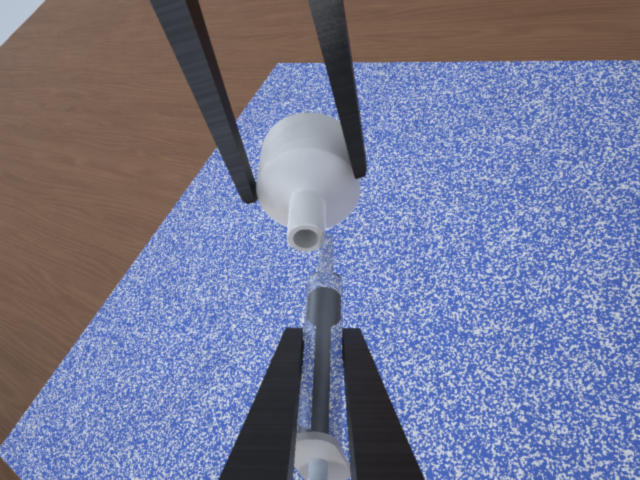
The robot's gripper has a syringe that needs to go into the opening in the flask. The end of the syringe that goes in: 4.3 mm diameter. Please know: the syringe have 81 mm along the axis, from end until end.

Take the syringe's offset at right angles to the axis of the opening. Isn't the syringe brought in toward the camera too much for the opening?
Yes
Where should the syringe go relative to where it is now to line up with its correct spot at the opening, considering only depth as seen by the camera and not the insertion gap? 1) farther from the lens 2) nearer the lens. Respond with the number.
1
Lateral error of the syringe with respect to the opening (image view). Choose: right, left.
Right
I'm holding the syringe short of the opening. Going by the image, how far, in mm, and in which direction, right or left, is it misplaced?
5.9 mm, right
